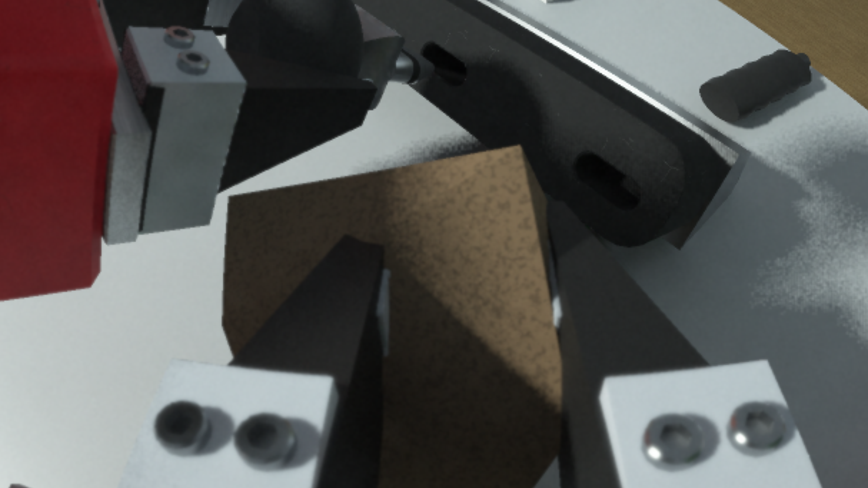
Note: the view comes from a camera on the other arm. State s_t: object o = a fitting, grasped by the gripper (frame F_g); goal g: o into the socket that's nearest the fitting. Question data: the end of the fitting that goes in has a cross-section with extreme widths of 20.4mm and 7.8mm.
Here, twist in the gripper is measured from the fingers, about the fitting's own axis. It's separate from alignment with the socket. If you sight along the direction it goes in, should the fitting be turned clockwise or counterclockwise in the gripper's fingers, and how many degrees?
Clockwise, 5 degrees

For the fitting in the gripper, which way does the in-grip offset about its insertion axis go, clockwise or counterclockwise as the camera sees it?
counterclockwise

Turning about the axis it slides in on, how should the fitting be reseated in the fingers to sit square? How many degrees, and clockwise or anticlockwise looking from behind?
5 degrees clockwise

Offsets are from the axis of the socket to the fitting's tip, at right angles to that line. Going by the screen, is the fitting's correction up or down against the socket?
The correction is up on the screen.
